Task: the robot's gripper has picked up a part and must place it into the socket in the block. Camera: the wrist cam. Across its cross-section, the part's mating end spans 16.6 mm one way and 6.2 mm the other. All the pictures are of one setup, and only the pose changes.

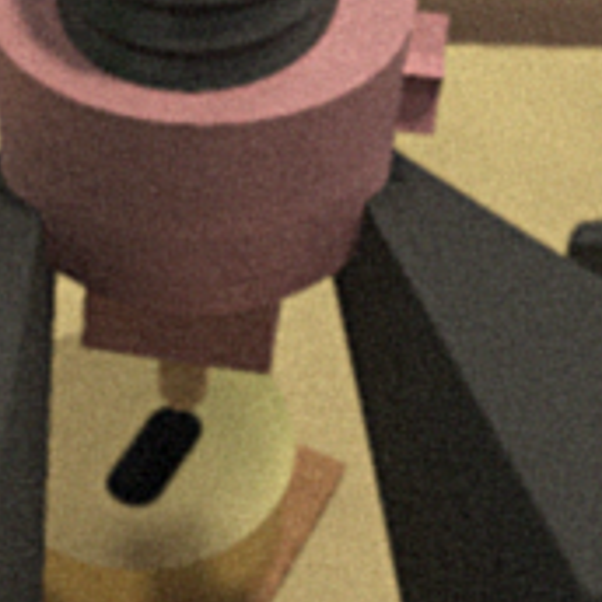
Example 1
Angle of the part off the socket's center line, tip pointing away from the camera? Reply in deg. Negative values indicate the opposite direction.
0.0

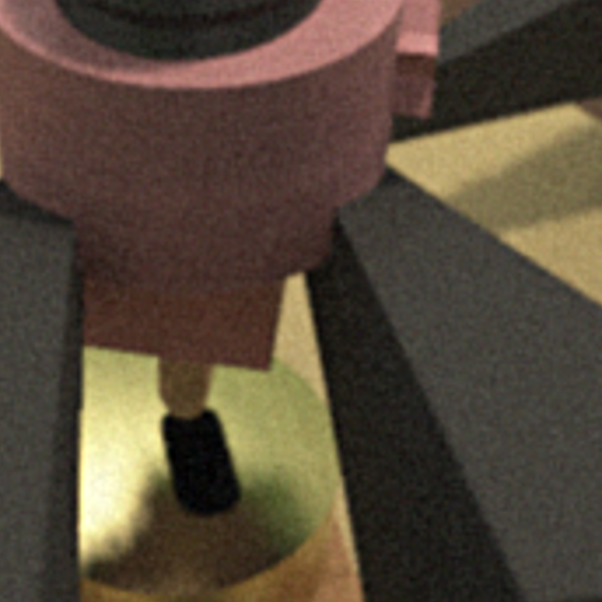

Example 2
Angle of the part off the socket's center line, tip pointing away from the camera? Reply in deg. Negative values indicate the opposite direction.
0.0

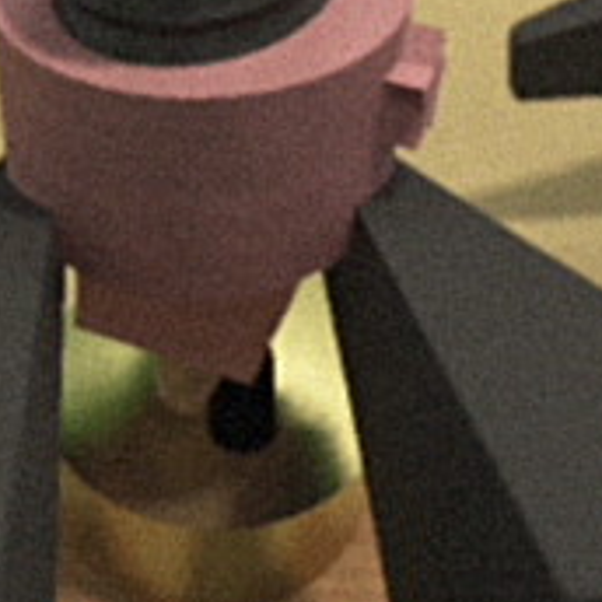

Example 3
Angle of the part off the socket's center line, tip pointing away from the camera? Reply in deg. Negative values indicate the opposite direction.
-2.7

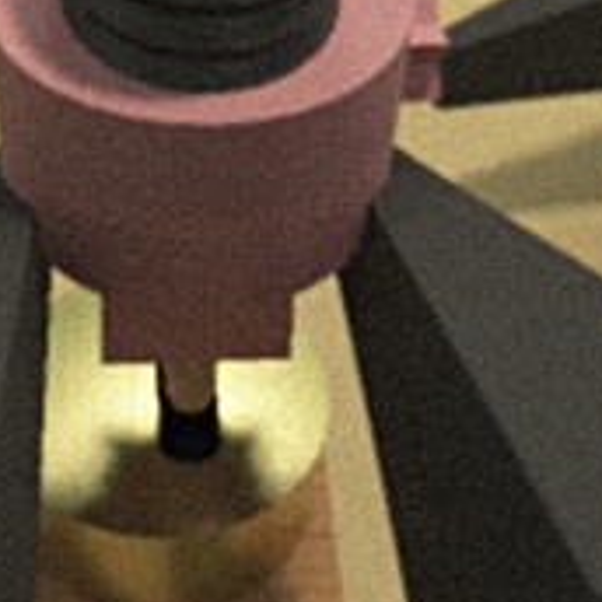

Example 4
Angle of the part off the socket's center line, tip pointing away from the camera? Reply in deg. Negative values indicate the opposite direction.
0.0

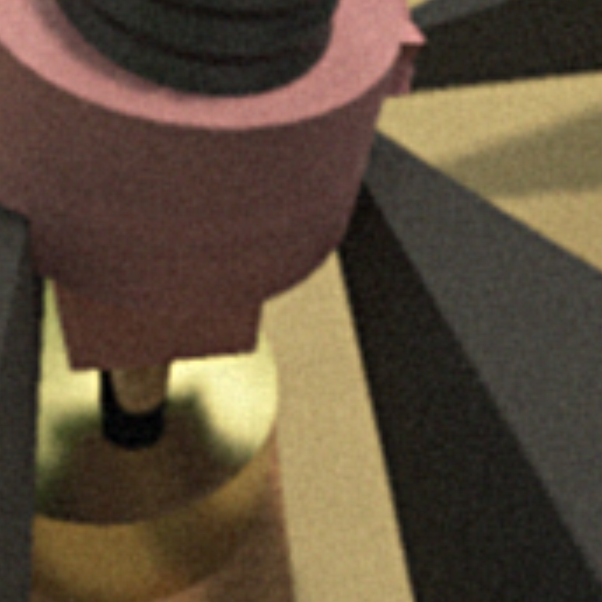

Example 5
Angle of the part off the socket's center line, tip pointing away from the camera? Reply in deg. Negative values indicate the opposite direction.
0.0

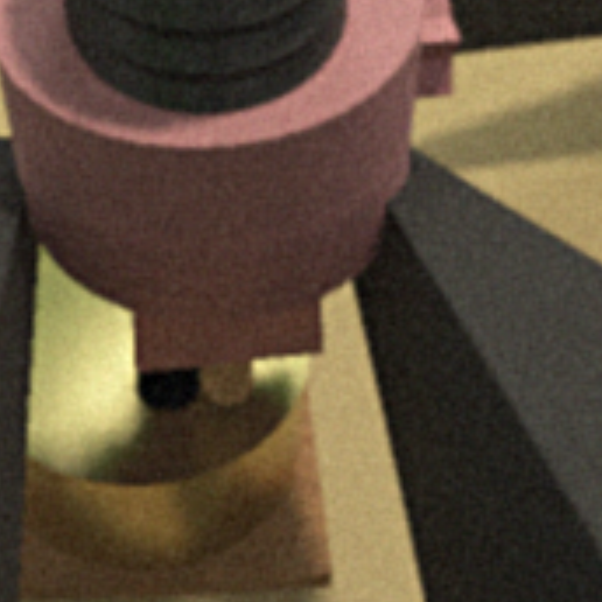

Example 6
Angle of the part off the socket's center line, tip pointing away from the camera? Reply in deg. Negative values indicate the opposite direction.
1.6

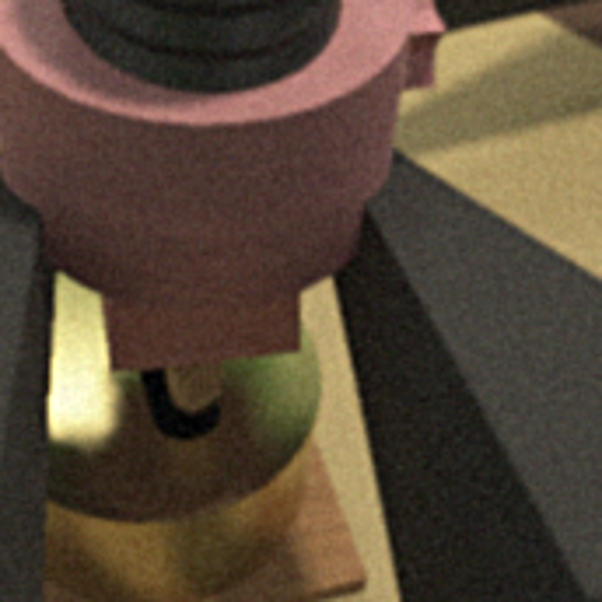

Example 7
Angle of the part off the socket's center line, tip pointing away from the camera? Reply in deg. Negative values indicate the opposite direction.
0.0

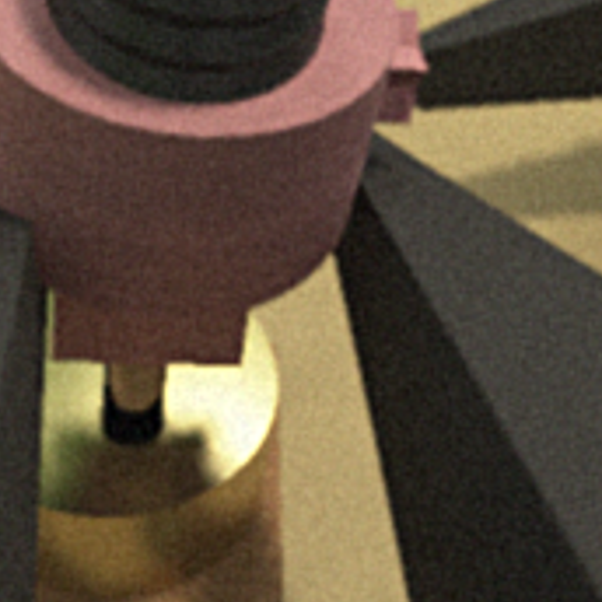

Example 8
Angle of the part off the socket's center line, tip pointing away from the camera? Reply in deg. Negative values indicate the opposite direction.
1.1
